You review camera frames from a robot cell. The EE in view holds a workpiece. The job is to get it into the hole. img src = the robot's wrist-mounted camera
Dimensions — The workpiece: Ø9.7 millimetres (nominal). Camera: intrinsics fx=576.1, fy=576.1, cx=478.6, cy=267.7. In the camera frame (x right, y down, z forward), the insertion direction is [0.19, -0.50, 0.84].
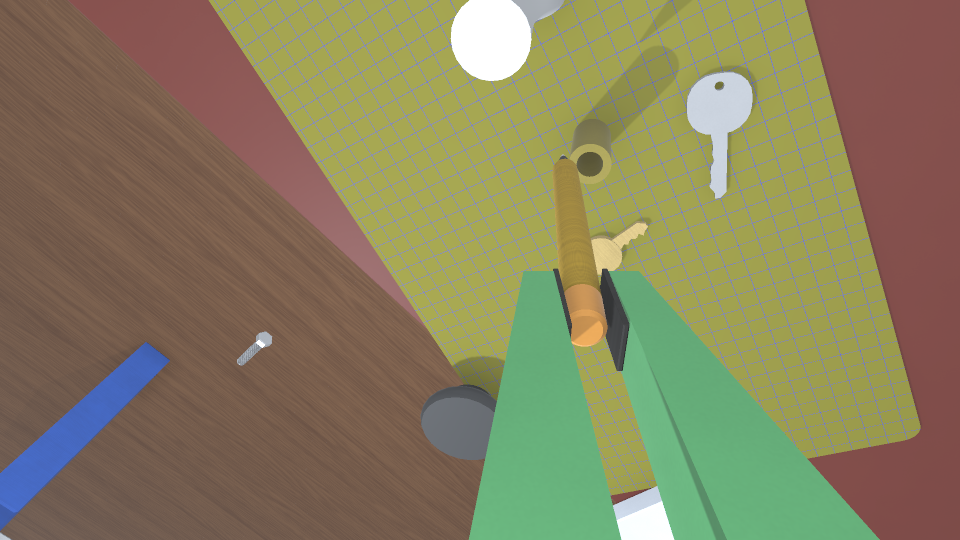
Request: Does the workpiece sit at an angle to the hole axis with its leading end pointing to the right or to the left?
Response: left
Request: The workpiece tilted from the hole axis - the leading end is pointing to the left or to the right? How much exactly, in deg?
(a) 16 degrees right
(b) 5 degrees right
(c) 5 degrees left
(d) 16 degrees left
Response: c
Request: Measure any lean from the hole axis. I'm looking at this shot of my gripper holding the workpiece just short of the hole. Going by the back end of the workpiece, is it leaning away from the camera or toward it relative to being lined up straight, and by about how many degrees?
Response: Toward the camera, 3°
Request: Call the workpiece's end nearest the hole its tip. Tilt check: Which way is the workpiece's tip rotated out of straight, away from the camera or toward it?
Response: The tip is rotated 3° away from the camera.
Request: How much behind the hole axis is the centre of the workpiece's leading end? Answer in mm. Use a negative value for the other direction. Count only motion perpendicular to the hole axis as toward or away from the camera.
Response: -4.8
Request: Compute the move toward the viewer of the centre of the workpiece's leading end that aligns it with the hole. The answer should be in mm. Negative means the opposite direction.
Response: -4.8
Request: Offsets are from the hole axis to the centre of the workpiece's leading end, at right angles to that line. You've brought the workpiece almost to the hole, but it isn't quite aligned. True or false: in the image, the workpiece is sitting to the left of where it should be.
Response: True
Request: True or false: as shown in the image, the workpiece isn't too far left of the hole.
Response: False
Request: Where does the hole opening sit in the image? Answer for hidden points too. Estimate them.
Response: (589, 164)
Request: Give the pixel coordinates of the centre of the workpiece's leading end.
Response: (562, 155)
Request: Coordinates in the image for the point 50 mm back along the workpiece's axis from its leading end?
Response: (568, 197)
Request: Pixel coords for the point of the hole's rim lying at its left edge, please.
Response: (576, 163)
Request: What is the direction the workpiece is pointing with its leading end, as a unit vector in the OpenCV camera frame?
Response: [0.09, -0.46, 0.88]
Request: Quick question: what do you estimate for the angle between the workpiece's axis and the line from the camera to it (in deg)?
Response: 17 degrees
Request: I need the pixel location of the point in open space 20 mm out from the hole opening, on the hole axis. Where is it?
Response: (588, 181)
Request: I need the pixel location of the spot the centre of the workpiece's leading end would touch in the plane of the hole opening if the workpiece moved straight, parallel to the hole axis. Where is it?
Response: (563, 150)
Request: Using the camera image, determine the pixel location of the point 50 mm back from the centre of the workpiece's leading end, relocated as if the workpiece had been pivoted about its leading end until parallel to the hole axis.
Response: (553, 203)
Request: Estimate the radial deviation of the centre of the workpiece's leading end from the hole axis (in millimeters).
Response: 12.7 mm
